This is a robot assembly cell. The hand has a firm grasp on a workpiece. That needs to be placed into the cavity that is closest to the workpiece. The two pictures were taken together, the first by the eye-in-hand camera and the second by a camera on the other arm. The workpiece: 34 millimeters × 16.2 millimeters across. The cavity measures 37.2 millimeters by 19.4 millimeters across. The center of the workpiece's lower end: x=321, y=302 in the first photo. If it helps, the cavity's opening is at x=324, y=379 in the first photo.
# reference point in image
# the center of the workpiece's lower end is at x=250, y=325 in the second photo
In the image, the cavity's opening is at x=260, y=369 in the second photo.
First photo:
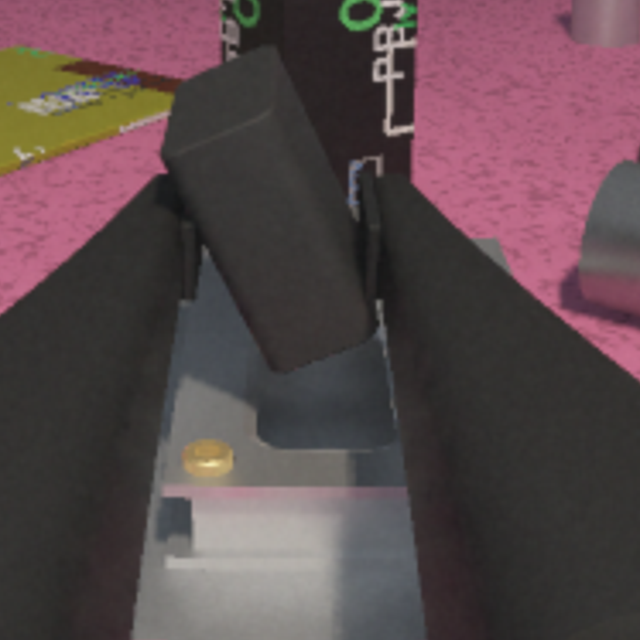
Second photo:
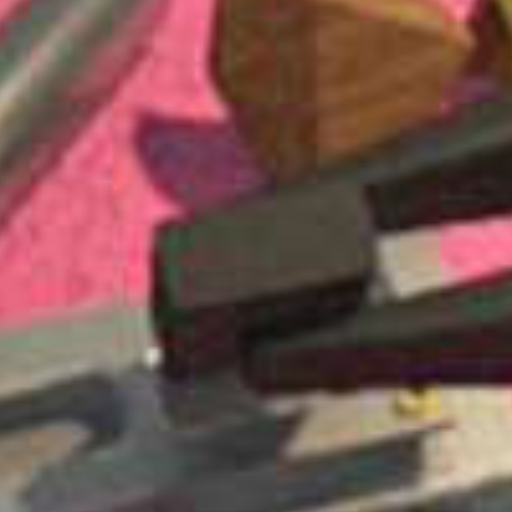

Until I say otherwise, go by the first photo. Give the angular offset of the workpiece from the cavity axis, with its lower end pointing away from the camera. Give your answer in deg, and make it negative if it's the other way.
3

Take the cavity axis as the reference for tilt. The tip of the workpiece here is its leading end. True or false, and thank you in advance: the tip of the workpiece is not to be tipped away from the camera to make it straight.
True

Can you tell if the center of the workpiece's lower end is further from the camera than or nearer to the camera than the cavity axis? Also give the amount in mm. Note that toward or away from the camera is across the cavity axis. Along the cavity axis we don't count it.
further, 1.1 mm

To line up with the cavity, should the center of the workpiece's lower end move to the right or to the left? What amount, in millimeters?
right, 0.6 mm

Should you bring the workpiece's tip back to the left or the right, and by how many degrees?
The left, 24°

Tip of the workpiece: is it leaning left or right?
Right.
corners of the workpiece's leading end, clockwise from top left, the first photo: x=273, y=273, x=363, y=236, x=379, y=336, x=272, y=378
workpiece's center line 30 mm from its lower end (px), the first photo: x=234, y=124
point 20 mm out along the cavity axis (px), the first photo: x=326, y=255
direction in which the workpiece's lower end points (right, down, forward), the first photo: [0.41, 0.89, 0.22]
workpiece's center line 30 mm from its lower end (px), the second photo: x=263, y=256
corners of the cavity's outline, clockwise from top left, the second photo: x=148, y=355, x=344, y=311, x=376, y=385, x=170, y=432
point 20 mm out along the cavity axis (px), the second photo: x=252, y=290
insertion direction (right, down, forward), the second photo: [0.11, 0.71, 0.70]
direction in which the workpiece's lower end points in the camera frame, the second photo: [-0.01, 0.37, 0.93]
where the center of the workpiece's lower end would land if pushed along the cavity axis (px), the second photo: x=254, y=373
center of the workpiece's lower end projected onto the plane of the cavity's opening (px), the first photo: x=320, y=375

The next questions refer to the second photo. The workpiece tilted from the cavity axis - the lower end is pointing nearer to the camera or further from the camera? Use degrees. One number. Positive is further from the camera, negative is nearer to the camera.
24

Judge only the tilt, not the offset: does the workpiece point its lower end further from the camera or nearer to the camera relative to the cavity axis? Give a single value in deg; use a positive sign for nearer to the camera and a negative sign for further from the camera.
-24
